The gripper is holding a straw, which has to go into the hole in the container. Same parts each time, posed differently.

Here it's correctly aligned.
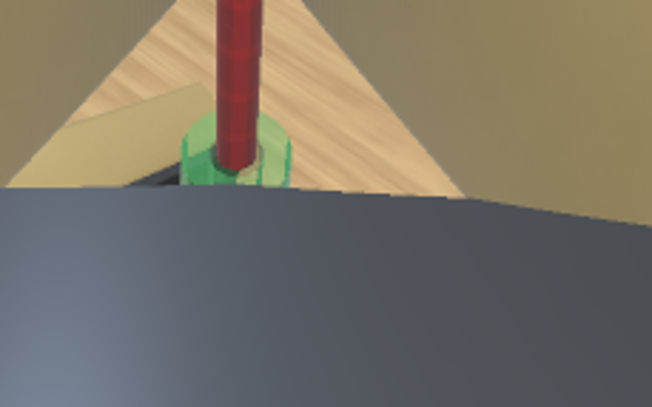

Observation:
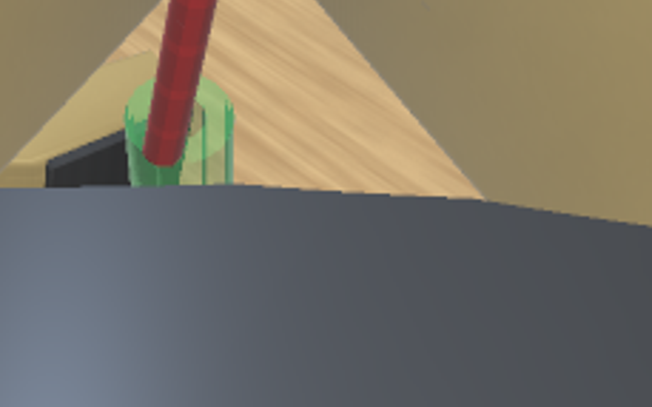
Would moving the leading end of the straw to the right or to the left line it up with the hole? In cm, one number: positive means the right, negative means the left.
+0.20

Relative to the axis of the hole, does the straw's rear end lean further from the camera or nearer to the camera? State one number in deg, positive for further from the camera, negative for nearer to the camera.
-0.5

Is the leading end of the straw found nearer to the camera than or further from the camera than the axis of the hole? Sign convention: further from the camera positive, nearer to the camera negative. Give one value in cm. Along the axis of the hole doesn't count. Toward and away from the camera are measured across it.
-0.44
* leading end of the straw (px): (162, 149)
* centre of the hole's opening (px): (179, 117)
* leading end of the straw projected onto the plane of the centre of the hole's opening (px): (163, 151)

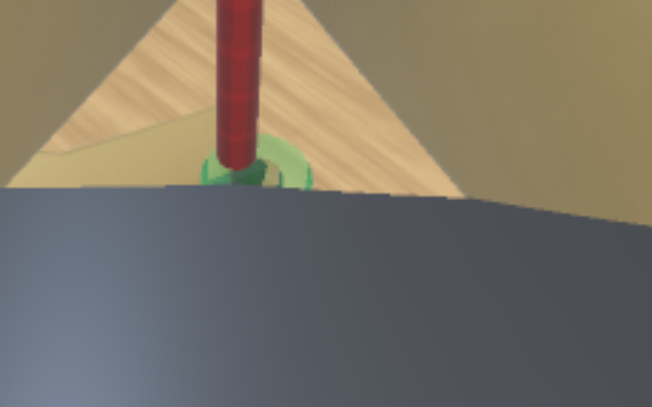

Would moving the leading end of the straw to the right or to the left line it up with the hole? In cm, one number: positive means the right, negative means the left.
+0.23

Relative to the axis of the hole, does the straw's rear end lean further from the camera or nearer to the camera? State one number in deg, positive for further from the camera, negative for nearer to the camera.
0.0

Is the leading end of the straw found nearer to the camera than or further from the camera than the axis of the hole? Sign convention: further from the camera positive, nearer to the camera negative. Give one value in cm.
+0.28
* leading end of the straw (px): (236, 153)
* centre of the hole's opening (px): (256, 180)
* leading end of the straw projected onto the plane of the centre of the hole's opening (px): (236, 157)

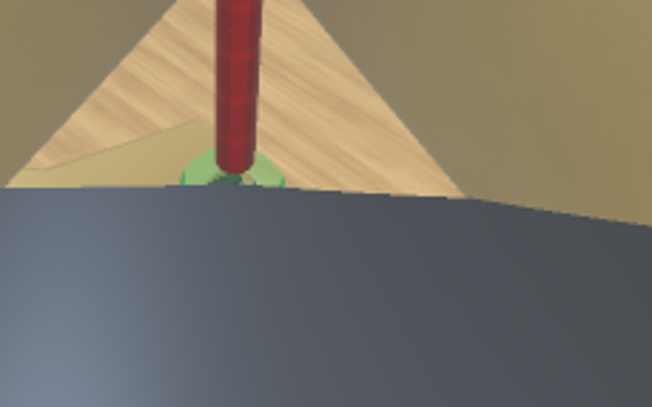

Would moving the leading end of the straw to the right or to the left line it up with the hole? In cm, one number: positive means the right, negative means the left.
-0.02

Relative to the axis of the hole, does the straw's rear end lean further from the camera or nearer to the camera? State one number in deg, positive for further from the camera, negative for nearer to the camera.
+0.2

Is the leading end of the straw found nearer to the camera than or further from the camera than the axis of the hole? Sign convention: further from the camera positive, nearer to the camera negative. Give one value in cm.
-0.03
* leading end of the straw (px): (234, 157)
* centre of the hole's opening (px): (232, 191)
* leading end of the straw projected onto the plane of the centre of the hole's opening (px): (234, 193)

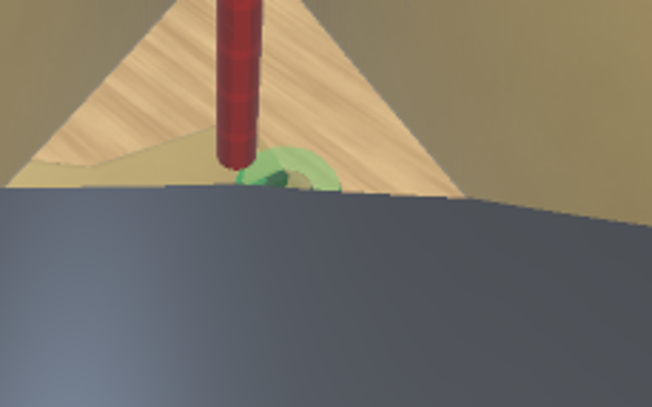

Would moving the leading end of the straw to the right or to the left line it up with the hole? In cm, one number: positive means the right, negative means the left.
+0.63

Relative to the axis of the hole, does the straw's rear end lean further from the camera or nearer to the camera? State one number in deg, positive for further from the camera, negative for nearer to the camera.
+0.4
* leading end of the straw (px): (236, 153)
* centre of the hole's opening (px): (287, 192)
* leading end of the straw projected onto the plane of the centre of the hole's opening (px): (232, 184)

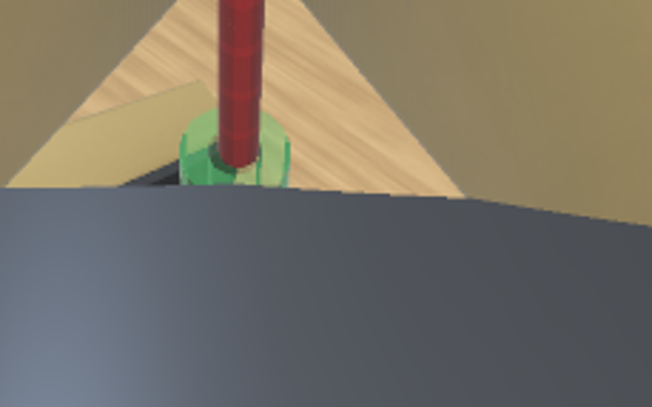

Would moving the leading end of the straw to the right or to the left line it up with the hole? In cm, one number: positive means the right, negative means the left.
-0.04

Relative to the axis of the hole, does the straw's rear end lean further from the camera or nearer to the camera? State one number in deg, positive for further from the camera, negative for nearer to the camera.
-0.2

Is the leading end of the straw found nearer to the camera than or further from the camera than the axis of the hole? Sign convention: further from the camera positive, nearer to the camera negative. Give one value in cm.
+0.01
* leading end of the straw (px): (238, 150)
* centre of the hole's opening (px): (235, 151)
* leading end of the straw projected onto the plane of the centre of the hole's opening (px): (238, 150)

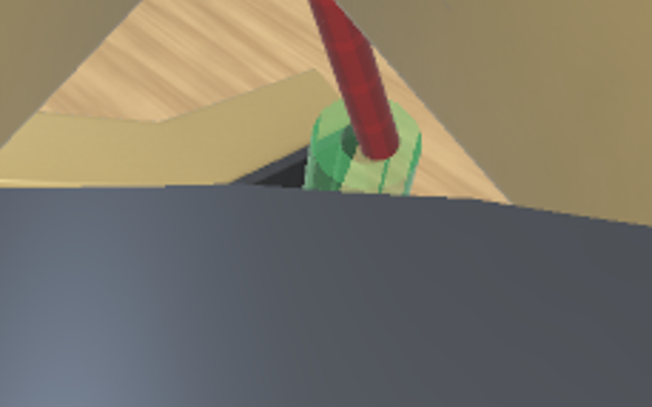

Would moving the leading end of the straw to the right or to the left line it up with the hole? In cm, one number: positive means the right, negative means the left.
-0.15

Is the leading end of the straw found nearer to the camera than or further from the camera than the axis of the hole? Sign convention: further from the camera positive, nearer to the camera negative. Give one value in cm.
-0.07
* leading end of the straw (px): (379, 143)
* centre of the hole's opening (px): (366, 141)
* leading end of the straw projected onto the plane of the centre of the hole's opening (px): (378, 148)

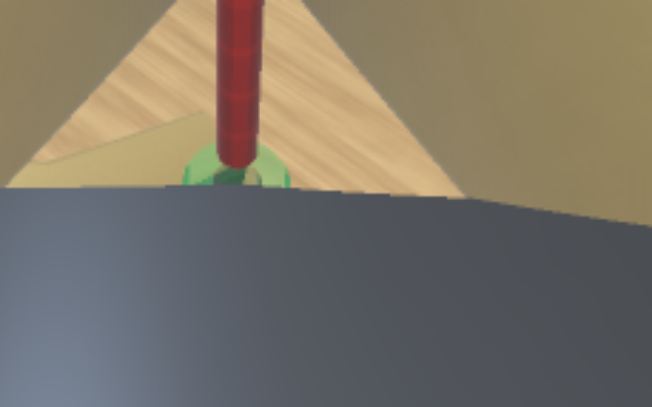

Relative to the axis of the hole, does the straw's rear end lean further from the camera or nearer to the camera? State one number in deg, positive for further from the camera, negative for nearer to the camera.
-0.2

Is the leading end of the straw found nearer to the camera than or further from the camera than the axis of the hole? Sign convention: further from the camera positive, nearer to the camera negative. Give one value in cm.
+0.05
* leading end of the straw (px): (237, 151)
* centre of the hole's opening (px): (236, 184)
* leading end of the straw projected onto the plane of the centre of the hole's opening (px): (236, 180)
